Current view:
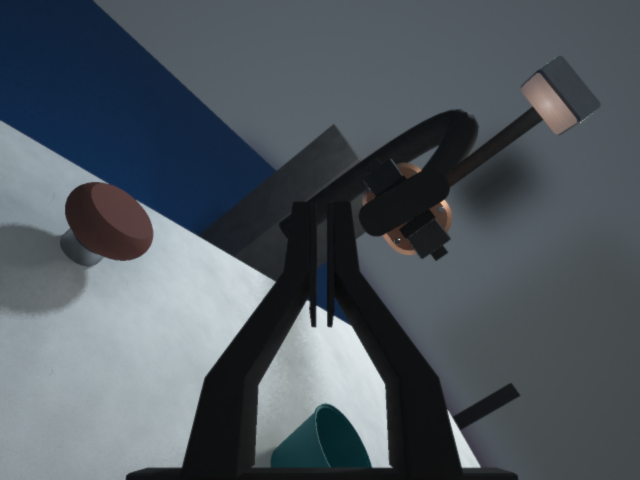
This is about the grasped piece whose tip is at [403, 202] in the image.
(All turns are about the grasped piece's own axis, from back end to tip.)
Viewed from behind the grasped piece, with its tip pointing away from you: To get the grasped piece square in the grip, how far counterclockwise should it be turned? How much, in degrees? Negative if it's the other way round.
-6
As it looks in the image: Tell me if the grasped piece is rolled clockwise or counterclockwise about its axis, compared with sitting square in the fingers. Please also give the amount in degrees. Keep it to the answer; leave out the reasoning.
Clockwise, 6°
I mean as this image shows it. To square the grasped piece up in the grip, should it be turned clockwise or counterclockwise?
Counterclockwise
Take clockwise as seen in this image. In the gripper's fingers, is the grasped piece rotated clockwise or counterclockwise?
Clockwise
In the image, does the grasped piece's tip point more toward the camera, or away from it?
Toward
